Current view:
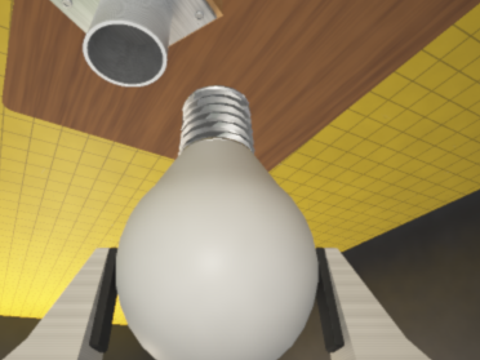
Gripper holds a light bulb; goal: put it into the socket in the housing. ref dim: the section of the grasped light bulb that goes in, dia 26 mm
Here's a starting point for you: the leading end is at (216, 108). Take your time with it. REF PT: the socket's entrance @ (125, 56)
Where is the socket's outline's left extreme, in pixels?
(87, 51)

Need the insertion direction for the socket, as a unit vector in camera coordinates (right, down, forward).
[-0.02, -0.76, 0.64]

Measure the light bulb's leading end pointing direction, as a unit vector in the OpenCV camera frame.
[0.00, -0.75, 0.66]

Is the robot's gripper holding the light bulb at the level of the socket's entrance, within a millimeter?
no

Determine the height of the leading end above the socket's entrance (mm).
9.1 mm

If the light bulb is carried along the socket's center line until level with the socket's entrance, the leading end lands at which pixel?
(216, 92)

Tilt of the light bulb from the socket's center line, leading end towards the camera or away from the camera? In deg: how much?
away, 1 deg

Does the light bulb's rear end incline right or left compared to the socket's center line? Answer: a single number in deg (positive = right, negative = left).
-1

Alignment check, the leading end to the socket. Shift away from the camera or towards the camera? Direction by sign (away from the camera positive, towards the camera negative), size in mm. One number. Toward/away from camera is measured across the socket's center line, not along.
-12.2

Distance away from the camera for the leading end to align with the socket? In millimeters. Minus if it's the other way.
-12.2

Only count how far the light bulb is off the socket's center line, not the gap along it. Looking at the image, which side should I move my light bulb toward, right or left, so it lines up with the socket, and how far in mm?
Left, 35.1 mm

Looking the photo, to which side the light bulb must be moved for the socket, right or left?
Left

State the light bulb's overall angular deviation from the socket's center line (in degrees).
2 deg
